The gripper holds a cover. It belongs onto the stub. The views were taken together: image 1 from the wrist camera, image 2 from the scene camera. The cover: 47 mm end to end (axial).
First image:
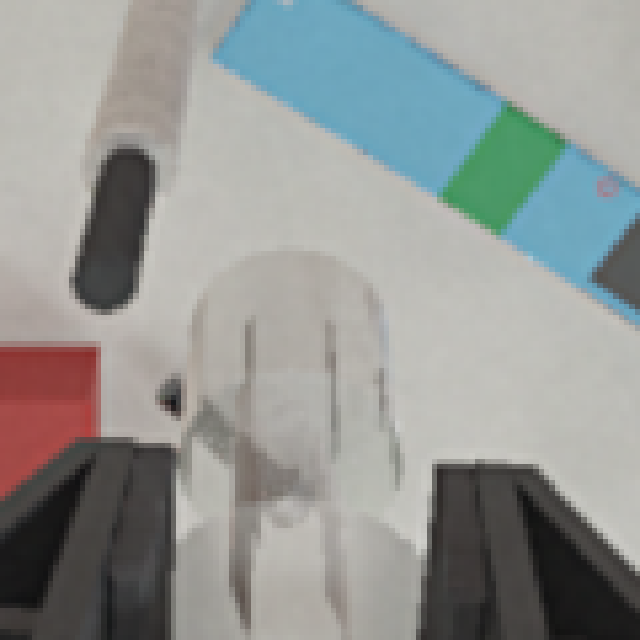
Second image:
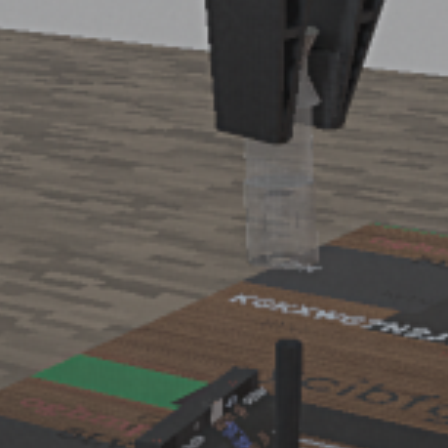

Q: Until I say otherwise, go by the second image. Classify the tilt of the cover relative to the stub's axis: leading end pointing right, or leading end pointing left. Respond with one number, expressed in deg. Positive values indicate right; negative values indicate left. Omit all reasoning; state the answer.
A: 3
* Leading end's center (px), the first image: (289, 335)
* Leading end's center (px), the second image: (282, 261)
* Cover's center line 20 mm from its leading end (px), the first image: (290, 496)
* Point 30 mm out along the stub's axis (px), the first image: (65, 467)

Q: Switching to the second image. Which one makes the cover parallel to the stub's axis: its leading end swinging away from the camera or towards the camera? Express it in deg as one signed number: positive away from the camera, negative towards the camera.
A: 1
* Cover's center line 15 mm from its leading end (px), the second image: (280, 189)
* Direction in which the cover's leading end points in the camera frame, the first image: [0.00, -0.61, 0.79]
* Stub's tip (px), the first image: (103, 286)
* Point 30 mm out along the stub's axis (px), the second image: (292, 203)
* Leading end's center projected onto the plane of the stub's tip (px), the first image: (289, 218)

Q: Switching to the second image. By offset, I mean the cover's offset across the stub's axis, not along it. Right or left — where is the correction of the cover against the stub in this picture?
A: Right

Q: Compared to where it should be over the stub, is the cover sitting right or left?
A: left
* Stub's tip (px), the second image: (289, 340)

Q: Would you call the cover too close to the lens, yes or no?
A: Yes
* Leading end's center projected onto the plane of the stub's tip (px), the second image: (279, 364)
